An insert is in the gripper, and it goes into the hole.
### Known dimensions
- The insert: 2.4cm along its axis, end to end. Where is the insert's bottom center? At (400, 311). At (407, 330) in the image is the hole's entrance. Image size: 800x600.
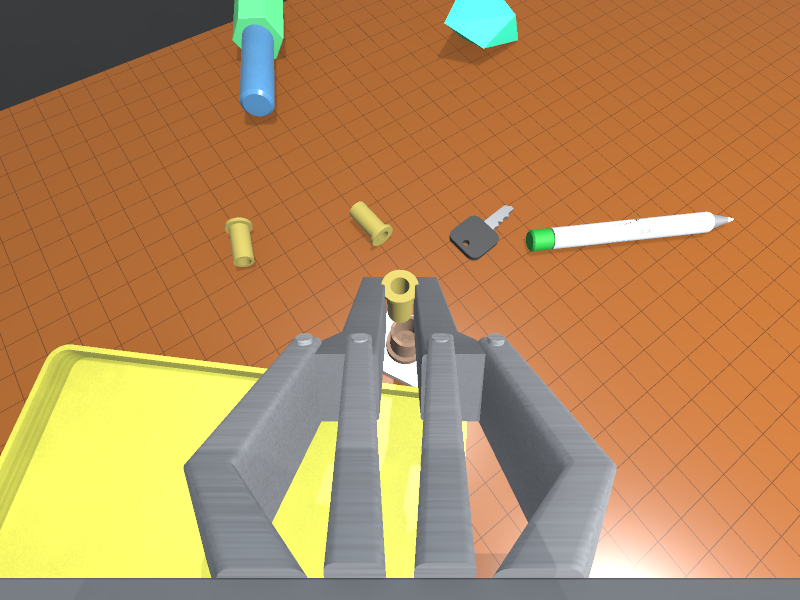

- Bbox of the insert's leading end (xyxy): [387, 300, 412, 322]
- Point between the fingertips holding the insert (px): (399, 301)
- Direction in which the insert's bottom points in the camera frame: [0.00, 0.44, 0.90]
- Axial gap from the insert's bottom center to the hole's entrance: 8.9 mm
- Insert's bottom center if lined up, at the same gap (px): (408, 324)
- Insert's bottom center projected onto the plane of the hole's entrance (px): (399, 318)
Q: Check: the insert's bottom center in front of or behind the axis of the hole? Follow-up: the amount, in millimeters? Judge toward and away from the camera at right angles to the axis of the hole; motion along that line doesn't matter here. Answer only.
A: Behind, 5.3 mm
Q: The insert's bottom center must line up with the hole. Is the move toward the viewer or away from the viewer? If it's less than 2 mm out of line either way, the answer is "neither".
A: Toward
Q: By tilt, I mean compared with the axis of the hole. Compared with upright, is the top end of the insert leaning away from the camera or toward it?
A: away
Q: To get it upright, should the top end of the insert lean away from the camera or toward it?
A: toward
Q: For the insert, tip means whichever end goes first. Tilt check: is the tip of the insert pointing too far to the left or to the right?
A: right
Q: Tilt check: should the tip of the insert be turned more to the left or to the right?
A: left
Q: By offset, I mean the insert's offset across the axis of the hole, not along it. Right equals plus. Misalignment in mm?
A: -4.3 mm
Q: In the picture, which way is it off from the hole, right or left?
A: left
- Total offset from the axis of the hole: 6.8 mm
